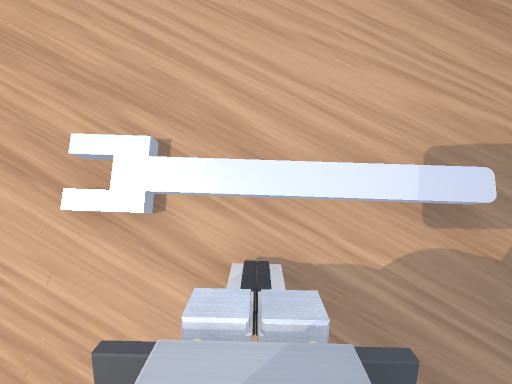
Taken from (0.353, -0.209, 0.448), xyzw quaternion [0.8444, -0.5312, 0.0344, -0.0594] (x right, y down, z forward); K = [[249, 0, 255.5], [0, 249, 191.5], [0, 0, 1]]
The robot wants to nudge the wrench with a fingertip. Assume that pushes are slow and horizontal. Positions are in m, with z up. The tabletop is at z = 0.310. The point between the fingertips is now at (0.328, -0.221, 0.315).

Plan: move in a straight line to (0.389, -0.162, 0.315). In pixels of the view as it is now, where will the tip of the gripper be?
(207, 130)

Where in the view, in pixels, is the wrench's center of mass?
(258, 179)

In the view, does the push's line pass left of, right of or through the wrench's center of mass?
Left of it

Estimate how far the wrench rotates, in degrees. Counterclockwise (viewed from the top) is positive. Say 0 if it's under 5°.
-15
